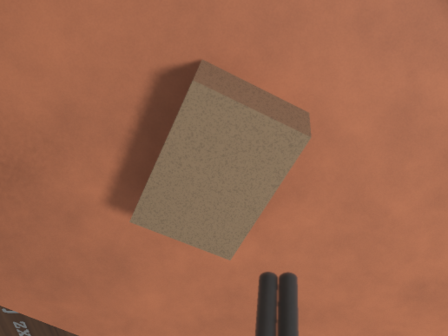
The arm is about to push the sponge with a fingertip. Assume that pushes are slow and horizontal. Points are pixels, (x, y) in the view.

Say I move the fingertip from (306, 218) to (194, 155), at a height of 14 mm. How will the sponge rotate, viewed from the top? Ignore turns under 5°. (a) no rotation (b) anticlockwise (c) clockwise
a
